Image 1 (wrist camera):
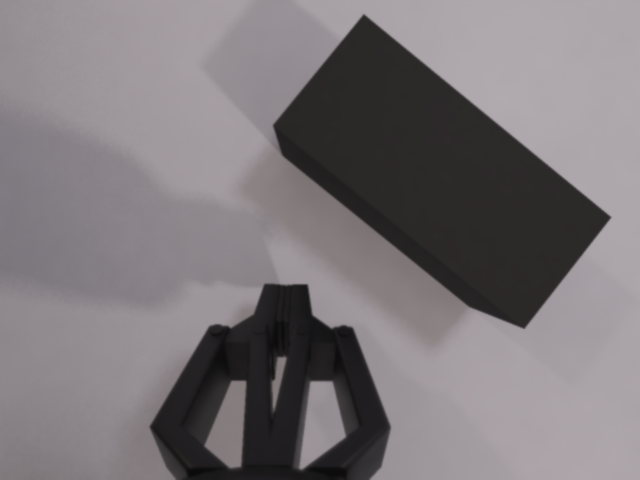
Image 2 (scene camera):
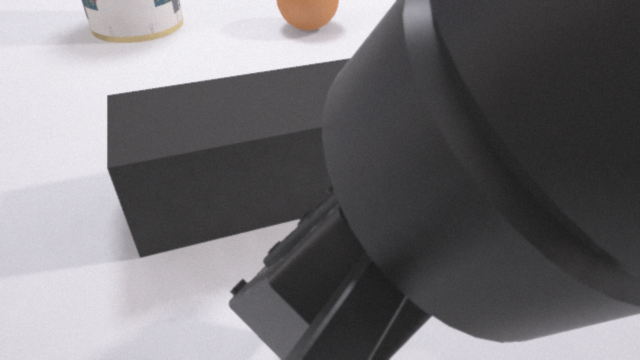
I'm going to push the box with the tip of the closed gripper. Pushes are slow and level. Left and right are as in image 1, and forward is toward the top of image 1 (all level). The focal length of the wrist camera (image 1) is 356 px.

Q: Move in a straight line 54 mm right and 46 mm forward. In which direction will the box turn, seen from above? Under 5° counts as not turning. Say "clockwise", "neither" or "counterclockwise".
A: neither

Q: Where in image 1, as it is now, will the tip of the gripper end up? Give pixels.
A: (406, 199)

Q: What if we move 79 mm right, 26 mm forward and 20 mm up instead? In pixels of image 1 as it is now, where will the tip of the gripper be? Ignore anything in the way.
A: (484, 245)

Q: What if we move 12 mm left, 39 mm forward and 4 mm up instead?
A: (257, 214)
